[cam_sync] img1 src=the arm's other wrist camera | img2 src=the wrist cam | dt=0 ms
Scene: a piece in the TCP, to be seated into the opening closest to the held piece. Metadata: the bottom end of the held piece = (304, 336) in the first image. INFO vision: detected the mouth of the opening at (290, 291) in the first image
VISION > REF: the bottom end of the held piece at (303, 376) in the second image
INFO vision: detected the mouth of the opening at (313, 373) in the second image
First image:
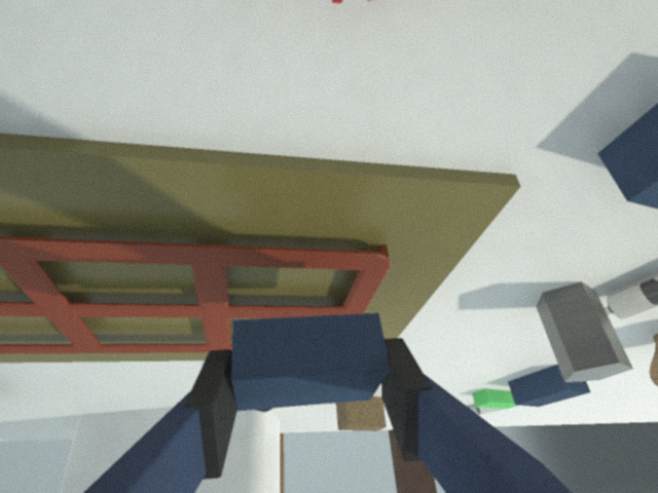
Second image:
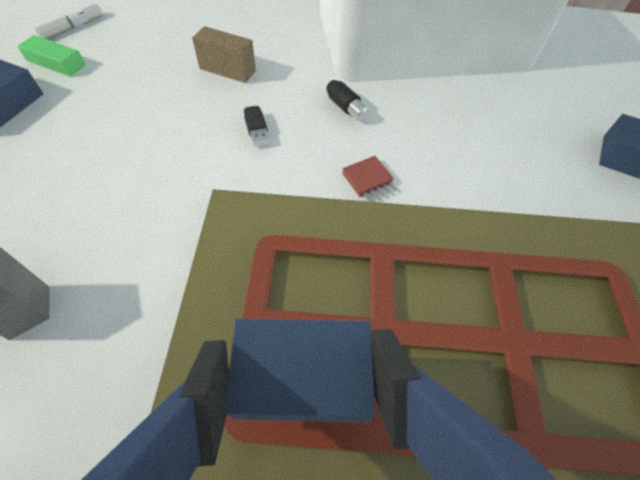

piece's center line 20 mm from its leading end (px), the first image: (309, 386)
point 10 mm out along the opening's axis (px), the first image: (291, 311)
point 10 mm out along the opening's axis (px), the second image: (314, 368)
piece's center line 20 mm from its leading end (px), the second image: (301, 365)
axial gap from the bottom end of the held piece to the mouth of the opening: 24.0 mm
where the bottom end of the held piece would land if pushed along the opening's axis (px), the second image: (303, 388)
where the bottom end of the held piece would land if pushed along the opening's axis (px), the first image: (302, 283)

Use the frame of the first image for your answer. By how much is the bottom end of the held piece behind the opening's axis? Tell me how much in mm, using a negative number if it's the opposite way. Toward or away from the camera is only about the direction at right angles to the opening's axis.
-6.7

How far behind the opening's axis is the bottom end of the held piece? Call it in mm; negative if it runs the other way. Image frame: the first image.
-6.7

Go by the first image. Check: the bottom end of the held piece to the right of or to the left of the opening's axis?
right

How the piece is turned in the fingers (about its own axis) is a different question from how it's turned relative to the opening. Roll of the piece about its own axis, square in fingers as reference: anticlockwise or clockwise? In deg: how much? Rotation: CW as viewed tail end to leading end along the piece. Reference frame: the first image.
clockwise, 5°

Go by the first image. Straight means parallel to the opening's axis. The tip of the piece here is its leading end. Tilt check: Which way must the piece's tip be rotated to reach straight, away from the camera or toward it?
The tip must be rotated 3° toward the camera.

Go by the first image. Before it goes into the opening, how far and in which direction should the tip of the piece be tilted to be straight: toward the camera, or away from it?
3° toward the camera

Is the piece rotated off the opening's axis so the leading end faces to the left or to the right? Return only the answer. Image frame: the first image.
left

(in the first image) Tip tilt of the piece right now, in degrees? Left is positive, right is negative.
+2°

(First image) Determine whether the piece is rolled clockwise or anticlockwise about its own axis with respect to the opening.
anticlockwise

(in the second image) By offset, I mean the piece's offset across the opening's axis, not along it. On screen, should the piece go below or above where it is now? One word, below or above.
above
